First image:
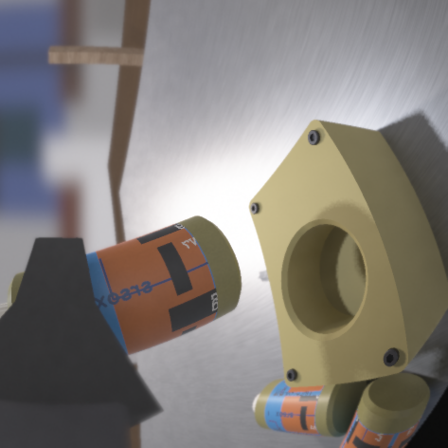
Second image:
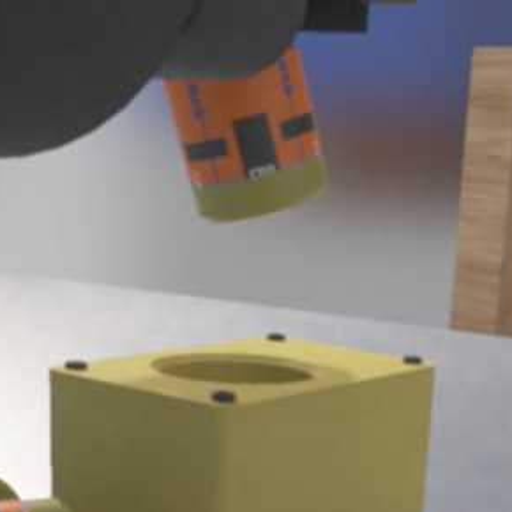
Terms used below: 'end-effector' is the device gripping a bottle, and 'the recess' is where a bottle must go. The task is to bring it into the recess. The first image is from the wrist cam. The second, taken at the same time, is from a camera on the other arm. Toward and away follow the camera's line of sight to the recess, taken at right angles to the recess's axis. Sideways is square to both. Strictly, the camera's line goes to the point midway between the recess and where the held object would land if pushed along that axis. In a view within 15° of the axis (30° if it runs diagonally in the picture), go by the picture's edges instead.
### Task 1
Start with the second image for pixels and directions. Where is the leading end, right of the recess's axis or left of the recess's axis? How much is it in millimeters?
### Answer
Right, 5.3 mm
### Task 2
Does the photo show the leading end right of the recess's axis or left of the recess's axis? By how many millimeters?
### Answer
Right, 5.3 mm
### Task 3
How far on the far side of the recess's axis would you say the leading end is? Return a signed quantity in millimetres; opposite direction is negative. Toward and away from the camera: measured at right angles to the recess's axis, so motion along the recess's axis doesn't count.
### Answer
16.2
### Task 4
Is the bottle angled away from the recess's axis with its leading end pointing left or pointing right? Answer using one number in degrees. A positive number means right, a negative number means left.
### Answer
17
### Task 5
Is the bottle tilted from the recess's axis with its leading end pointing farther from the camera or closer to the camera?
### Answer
Farther
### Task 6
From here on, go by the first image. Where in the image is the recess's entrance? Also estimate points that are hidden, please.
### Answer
(319, 281)
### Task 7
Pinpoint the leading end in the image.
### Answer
(215, 262)
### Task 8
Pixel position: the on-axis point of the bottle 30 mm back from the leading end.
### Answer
(126, 298)
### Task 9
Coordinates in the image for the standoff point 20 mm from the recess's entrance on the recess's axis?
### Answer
(280, 294)
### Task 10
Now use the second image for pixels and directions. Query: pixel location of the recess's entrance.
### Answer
(237, 367)
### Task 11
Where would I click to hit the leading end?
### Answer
(264, 206)
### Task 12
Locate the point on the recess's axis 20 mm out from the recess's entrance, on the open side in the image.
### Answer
(240, 284)
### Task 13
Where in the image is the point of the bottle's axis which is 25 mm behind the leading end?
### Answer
(239, 102)
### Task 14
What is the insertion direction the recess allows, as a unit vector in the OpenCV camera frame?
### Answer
[-0.05, 0.96, 0.29]
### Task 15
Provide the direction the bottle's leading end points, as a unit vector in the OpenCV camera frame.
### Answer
[0.23, 0.90, 0.37]
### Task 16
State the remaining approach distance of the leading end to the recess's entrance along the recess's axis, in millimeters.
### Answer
37.4 mm
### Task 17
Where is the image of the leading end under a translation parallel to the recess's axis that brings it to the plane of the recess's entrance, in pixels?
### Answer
(258, 357)
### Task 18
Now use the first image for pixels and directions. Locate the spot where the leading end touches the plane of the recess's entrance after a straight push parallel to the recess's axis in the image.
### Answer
(296, 247)
